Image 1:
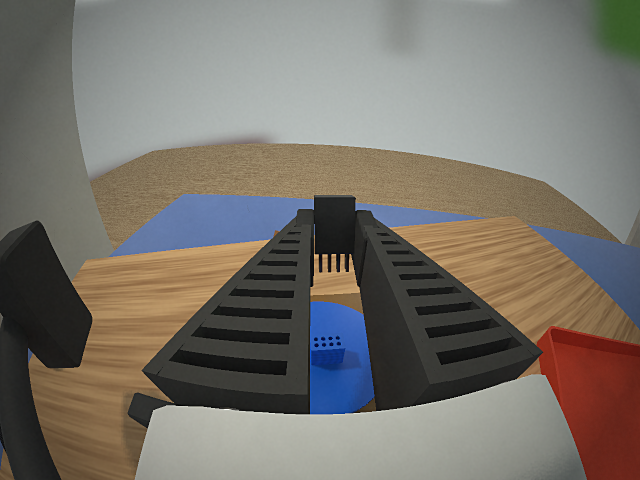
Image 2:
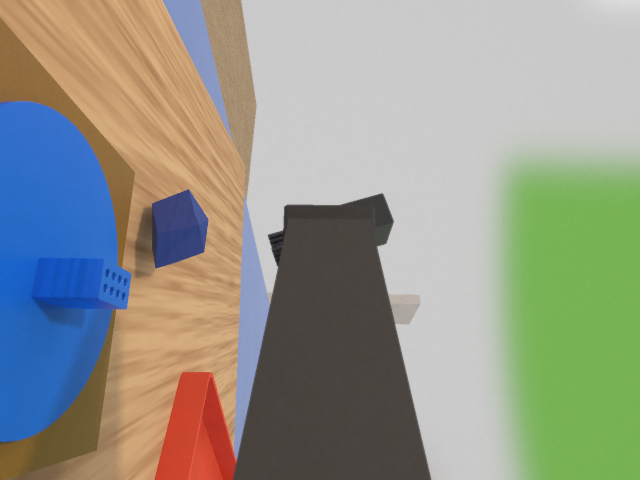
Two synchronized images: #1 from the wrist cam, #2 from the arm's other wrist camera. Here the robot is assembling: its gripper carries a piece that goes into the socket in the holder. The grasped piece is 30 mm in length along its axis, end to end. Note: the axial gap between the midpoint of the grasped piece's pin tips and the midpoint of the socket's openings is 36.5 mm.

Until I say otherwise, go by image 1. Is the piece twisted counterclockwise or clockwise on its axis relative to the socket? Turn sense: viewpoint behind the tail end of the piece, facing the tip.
Clockwise

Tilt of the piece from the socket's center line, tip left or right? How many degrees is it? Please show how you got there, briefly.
Tip at (333, 270)
20 mm back along its center line: (334, 221)
If it were straight, that would be at (336, 226)
The difference has a component of 3.1 px left
At about 2.71 px/mm, that's 3.1 / 2.71 = 1.1 mm
Its tail end leans asin(1.1 / 20) = 3° that way, so its tip points right
So: 3° right

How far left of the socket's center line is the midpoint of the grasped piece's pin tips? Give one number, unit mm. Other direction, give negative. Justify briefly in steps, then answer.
Tip at (333, 270), socket at (327, 341)
Gap along the axis ≈ 36.5 mm
Pushed straight in, it lands at (329, 325)
Its miss has a component of 0.4 px right
Scale that way ≈ 2.06 px/mm
Offset = 0.4 / 2.06 = 0.2 mm
So: -0.2

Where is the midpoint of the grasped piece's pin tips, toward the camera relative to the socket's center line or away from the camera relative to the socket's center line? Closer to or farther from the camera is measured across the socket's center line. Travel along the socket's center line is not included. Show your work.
Image 1: tip at (333, 270), socket at (327, 341)
Image 2: tip at (272, 251), socket at (116, 285)
Let g be the gap along the axis, d the offset away from image 1's camera, and s the offset to the right in image 1
s ≈ 0.2 mm
In image 1 it looks 28.5 mm out along the axis: 0.56 g + 0.83 d = 28.5
In image 2 it looks 35.0 mm out along the axis: 0.92 g + 0.14 d + 0.36 s = 35.0
Solving: g = 36.5 mm, d = 9.7 mm
So: Away

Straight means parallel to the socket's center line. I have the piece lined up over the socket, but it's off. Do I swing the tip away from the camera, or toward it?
Away from the camera.

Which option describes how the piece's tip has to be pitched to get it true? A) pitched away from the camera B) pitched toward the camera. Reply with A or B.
A
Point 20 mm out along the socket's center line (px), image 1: (329, 315)
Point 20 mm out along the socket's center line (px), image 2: (200, 286)
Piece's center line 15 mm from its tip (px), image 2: (330, 235)
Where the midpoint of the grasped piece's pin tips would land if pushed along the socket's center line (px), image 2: (124, 248)

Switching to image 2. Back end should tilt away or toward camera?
toward
